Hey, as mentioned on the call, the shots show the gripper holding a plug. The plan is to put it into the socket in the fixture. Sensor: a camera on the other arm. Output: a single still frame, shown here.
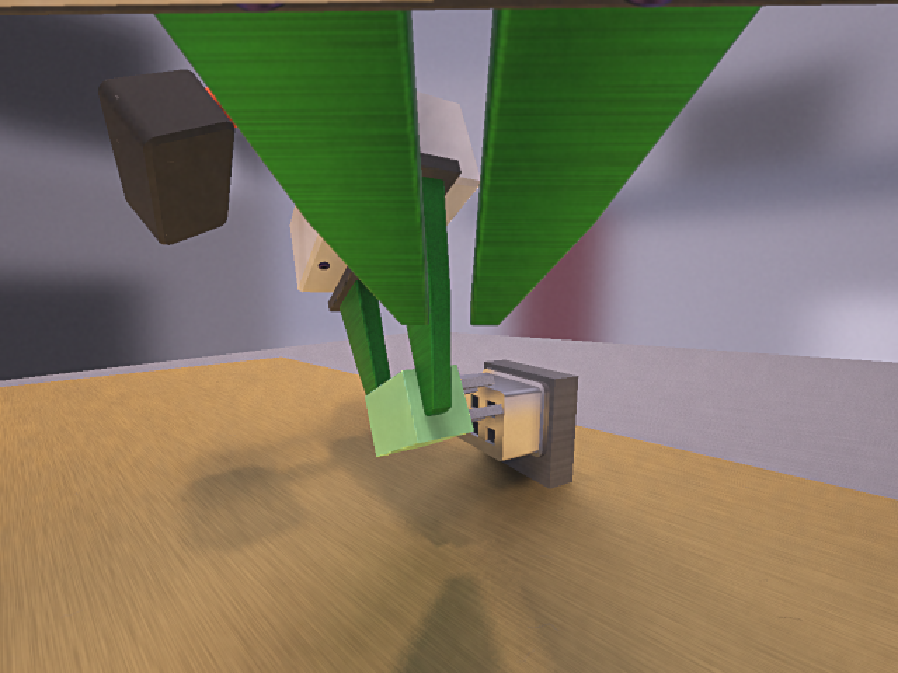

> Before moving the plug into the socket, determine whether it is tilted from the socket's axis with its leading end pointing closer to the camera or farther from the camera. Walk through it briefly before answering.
Leading end at (478, 401)
30 mm back along its center line: (417, 412)
If it were straight, that would be at (415, 410)
The difference has a component of 1.7 px closer to the camera
At about 1.12 px/mm, that's 1.7 / 1.12 = 1.5 mm
Its back end leans asin(1.5 / 30) = 3° that way, so its leading end points farther from the camera
Answer: farther

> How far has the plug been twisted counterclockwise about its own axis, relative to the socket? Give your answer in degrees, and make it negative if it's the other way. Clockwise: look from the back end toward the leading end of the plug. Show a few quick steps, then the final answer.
Across its leading end, its midline runs from (473, 383) to (483, 419)
Matched to the socket, that would run from (478, 383) to (478, 419)
So it's rolled about 26° counterclockwise
Answer: 26

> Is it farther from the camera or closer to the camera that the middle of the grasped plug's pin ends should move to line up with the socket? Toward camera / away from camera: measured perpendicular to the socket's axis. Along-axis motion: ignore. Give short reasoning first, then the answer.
Leading end at (478, 401), socket at (474, 415)
Gap along the axis ≈ 5.8 mm
Pushed straight in, it lands at (489, 399)
Its miss has a component of 17.3 px closer to the camera
Scale that way ≈ 1.28 px/mm
Offset = 17.3 / 1.28 = 13.5 mm
Answer: farther
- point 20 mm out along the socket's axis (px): (436, 421)
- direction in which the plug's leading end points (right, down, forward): [0.84, -0.07, 0.54]
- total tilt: 3°
